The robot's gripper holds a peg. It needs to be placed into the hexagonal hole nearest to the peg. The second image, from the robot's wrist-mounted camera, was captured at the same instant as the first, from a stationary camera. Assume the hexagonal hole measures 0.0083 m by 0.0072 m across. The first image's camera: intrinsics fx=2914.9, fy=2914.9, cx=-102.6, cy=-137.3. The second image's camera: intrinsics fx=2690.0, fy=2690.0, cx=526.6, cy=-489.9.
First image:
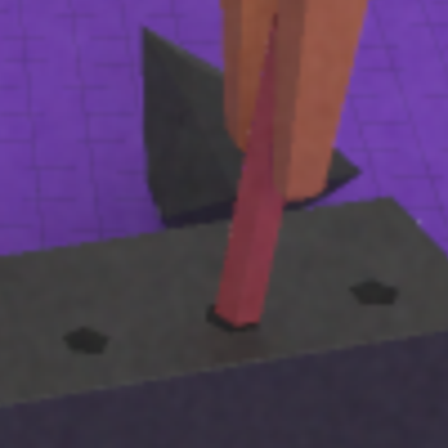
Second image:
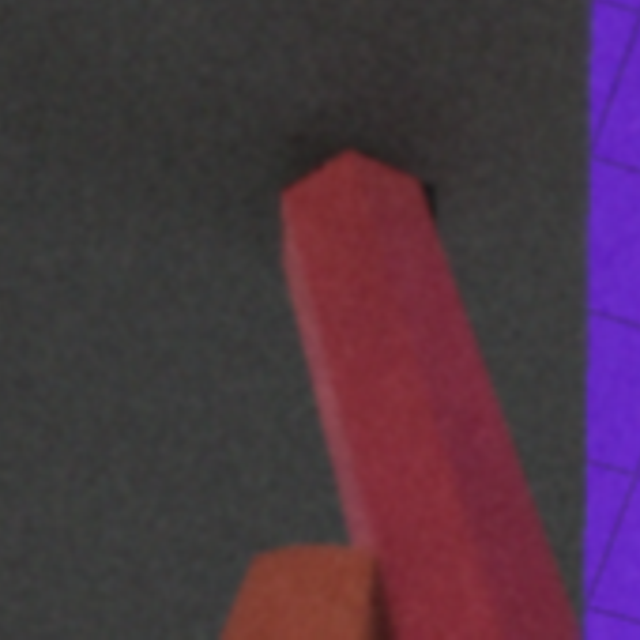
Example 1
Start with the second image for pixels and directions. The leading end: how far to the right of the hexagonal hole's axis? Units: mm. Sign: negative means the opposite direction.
-0.5
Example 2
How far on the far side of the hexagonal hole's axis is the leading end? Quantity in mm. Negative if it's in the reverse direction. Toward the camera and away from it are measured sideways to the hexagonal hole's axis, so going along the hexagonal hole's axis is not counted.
-0.9
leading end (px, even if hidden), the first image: (238, 309)
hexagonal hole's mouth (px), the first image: (232, 316)
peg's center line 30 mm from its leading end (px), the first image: (271, 144)
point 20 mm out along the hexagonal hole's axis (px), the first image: (244, 191)
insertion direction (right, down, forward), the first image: [-0.03, 0.91, 0.41]
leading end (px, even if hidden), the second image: (349, 216)
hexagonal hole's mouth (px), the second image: (359, 228)
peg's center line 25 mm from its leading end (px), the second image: (447, 544)
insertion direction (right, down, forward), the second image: [-0.02, -0.23, 0.97]
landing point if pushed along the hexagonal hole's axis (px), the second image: (349, 209)
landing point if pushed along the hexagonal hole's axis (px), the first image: (237, 314)
